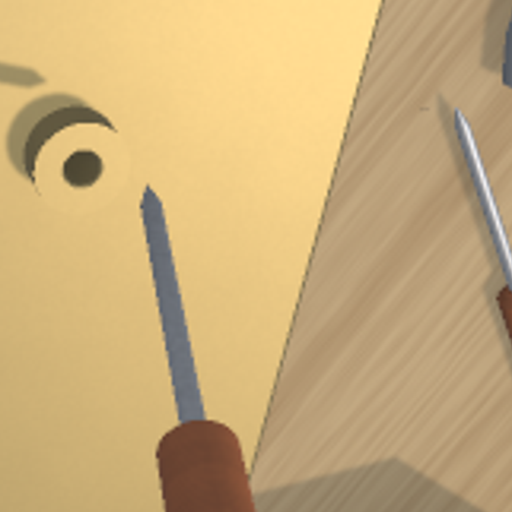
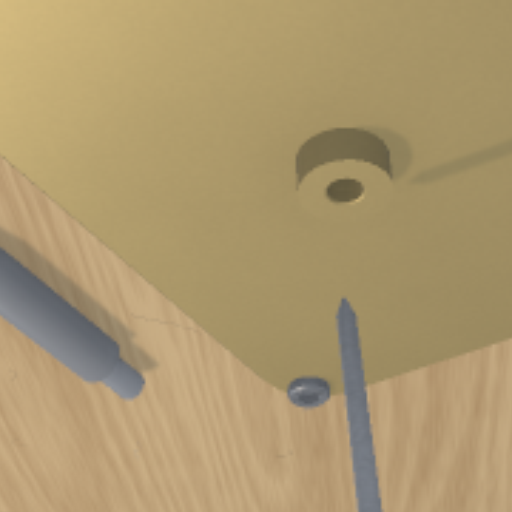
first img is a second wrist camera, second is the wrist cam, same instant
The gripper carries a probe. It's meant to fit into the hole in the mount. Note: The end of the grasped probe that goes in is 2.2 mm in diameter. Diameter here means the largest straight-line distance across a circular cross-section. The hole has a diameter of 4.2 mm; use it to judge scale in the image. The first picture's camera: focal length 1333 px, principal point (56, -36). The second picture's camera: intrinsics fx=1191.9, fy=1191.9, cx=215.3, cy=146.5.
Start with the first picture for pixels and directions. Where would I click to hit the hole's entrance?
(82, 169)
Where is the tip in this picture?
(147, 186)
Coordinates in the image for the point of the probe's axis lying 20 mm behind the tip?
(173, 320)
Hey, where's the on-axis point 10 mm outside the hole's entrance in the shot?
(107, 208)
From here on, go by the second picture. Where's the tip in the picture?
(343, 297)
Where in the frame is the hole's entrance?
(345, 191)
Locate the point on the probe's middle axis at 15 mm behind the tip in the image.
(355, 392)
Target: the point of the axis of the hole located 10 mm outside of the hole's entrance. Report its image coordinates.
(351, 261)
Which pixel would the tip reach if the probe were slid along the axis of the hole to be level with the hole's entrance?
(337, 217)
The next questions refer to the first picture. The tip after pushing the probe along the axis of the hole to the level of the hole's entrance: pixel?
(115, 142)
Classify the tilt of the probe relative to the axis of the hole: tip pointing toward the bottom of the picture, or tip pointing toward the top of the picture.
Up
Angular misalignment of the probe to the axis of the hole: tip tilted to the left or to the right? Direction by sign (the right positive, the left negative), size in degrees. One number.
11
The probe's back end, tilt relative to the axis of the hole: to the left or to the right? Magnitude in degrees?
Left, 11°
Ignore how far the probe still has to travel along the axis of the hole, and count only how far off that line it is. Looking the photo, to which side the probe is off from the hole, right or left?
Right
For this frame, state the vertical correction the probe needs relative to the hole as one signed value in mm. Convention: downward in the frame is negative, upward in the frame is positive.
-3 mm
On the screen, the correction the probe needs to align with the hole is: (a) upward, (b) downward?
(b) downward
